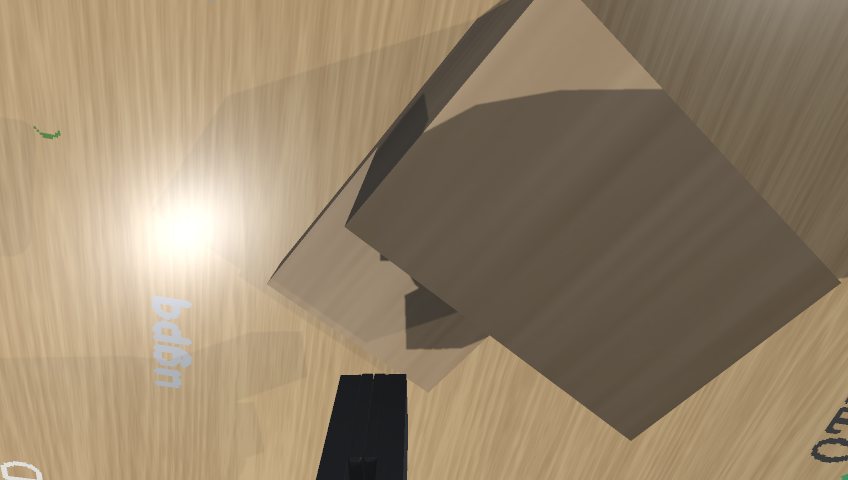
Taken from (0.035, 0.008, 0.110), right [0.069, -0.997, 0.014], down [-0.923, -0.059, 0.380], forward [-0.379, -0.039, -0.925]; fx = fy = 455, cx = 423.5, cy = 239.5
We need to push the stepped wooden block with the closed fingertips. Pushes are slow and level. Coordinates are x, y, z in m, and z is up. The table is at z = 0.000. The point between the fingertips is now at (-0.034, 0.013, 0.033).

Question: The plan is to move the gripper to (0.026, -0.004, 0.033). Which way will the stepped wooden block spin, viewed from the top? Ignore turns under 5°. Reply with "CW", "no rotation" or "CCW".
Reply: CW
